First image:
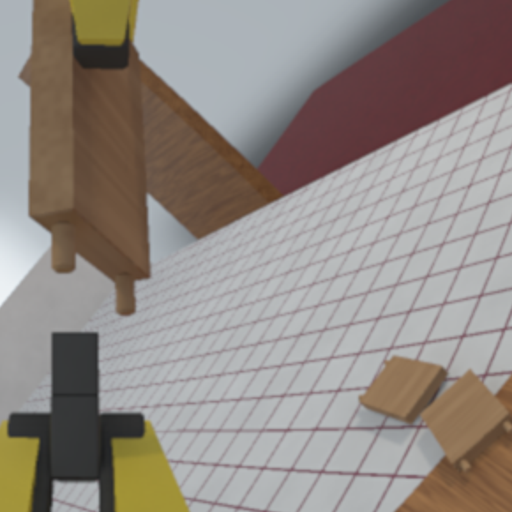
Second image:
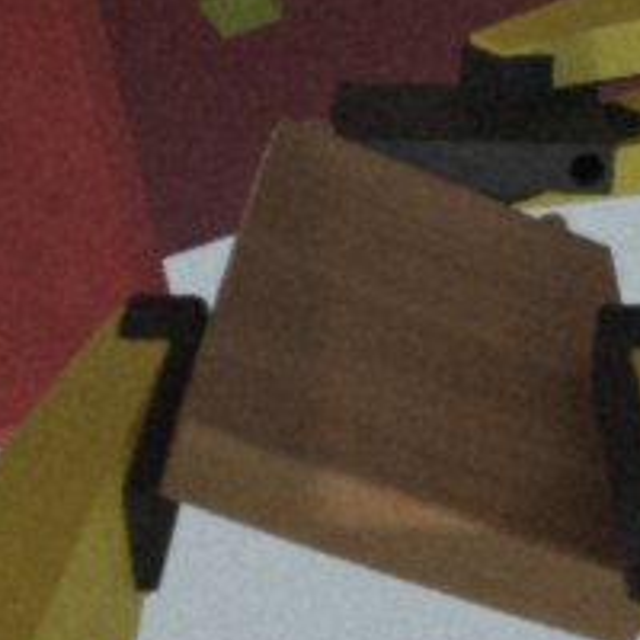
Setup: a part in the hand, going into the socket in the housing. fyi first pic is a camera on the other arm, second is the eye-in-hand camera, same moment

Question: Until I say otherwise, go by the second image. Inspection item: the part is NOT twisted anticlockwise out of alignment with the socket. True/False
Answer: True

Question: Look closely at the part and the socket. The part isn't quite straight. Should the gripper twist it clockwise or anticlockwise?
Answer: anticlockwise

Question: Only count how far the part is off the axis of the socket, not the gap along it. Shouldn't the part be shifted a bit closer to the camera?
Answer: No

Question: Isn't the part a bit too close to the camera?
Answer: Yes

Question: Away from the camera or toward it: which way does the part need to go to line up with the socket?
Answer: away

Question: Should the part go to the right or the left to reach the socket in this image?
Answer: The right

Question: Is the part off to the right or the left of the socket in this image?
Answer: The left

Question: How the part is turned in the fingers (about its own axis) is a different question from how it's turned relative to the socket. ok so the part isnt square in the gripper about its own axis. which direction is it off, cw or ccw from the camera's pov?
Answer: cw

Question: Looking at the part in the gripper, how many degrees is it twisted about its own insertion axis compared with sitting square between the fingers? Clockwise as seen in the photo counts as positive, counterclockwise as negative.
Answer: 22°

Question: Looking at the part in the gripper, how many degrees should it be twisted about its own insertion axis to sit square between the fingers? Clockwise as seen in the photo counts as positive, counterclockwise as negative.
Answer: -22°
